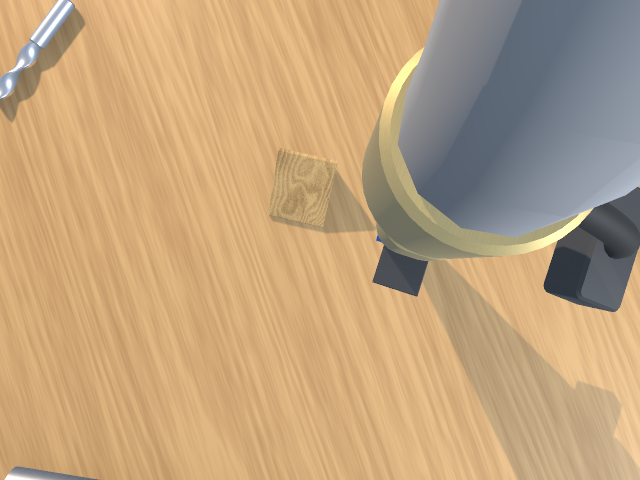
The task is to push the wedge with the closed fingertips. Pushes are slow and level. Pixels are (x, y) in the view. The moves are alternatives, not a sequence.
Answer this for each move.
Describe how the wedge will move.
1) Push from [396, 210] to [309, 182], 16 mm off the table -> It slides along with almost no turn.
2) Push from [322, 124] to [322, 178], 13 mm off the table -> It slides, and turns clockwise by about 25° (seen from above).
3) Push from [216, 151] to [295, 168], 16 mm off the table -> It slides, and turns clockwise by about 15° (seen from above).
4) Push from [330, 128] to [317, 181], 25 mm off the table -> It slides, and turns clockwise by about 30° (seen from above).
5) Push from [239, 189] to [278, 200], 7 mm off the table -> It slides, and turns counterclockwise by about 10° (seen from above).
